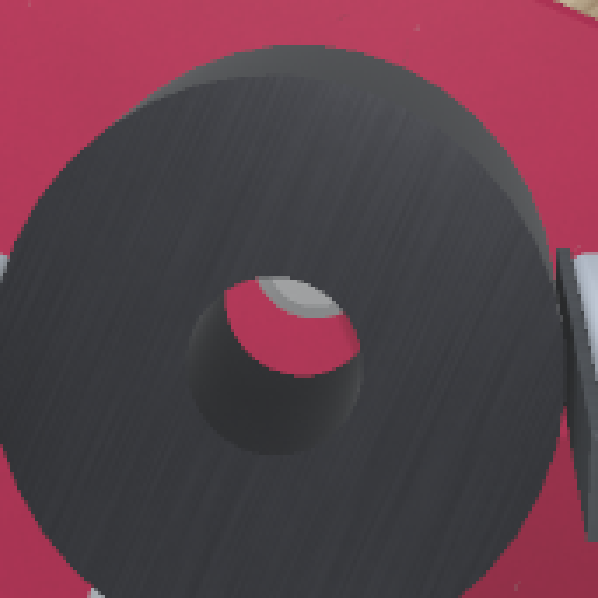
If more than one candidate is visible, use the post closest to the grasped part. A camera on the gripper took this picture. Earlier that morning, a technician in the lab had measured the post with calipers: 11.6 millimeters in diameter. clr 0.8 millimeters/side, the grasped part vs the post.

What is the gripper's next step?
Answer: Swing the grasped part's tail end 4 degrees right, pivoting on its leading end. Move the grasped part 0.06 cm right and 0.11 cm closer to the camera. Then slide it straight on.
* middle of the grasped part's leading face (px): x=301, y=297
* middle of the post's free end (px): x=314, y=259
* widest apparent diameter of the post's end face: 95 px
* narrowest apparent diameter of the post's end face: 94 px
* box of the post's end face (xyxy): [267, 211, 362, 306]
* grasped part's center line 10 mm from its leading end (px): x=287, y=333
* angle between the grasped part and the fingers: 18 degrees
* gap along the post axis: 0.84 cm
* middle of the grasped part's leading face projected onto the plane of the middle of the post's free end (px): x=305, y=270
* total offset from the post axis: 0.13 cm
